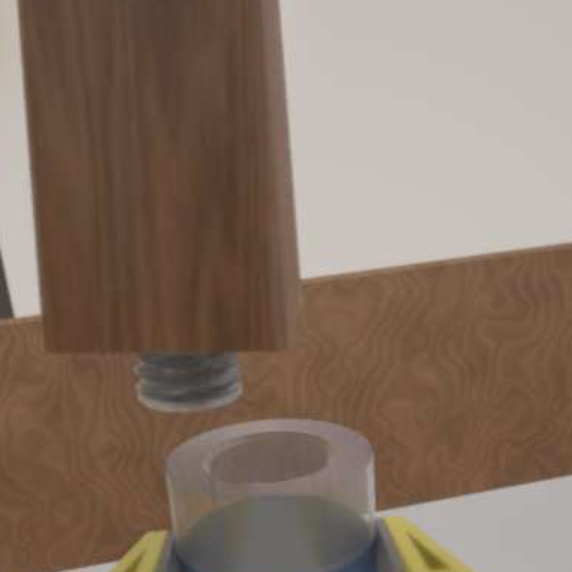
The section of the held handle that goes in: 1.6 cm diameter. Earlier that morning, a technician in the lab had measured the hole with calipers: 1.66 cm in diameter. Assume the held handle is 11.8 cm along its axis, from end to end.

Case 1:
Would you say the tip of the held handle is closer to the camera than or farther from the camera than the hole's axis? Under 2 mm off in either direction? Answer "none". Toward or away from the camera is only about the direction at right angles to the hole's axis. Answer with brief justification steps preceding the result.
Tip at (190, 395), hole at (268, 455)
Gap along the axis ≈ 4.9 mm
Pushed straight in, it lands at (193, 426)
Its miss has a component of 36.4 px farther from the camera
Scale that way ≈ 2.51 px/mm
Offset = 36.4 / 2.51 = 14.5 mm
Answer: Farther
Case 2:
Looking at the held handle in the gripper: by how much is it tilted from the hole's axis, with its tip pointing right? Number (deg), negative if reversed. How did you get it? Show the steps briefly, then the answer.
Tip at (190, 395)
30 mm back along its center line: (173, 183)
If it were straight, that would be at (164, 184)
The difference has a component of 9.8 px right
At about 7.43 px/mm, that's 9.8 / 7.43 = 1.3 mm
Its back end leans asin(1.3 / 30) = 2° that way, so its tip points left
Answer: -2
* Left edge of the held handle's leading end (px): (141, 398)
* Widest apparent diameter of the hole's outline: 121 px
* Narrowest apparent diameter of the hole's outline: 46 px
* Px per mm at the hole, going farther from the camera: 2.8
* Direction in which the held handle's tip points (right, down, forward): [0.03, 0.91, 0.40]
